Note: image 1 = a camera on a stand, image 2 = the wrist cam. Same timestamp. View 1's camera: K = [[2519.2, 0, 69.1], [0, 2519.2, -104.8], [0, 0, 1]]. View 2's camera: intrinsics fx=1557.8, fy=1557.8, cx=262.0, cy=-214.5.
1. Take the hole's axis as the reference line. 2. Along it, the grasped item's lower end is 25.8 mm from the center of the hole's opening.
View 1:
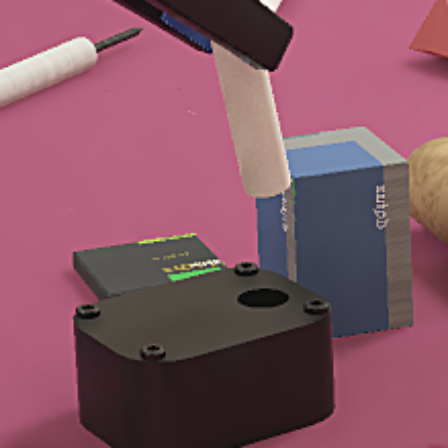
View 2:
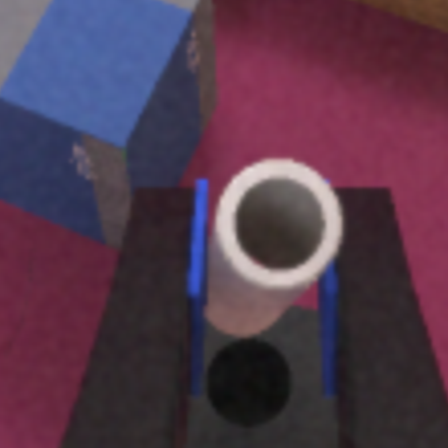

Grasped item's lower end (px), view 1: [267, 184]
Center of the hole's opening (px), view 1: [263, 298]
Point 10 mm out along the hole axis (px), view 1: [261, 256]
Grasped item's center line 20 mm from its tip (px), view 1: [250, 107]
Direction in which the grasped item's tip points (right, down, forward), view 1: [0.22, 0.89, 0.41]
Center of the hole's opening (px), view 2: [248, 381]
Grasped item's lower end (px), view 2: [242, 289]
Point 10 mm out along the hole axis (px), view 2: [248, 358]
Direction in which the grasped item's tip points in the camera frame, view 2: [-0.06, 0.39, 0.92]
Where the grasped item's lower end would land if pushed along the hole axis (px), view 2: [244, 356]
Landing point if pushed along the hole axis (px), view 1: [272, 293]

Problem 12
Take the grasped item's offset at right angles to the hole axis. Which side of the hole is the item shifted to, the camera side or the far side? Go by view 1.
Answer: The far side, 2.7 mm.

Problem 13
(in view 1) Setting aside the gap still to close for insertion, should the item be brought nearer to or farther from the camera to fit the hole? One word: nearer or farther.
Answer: nearer

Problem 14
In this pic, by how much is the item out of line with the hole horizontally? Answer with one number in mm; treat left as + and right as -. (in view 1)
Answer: -2.1 mm

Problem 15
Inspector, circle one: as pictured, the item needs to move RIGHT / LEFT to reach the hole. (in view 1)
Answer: Left

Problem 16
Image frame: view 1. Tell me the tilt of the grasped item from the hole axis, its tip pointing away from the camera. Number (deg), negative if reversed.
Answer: 12

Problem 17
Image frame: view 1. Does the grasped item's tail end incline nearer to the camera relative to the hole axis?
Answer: Yes

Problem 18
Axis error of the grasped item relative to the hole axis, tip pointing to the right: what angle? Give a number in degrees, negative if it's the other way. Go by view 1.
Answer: 9

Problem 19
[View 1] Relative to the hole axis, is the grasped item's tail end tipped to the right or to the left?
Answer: Left
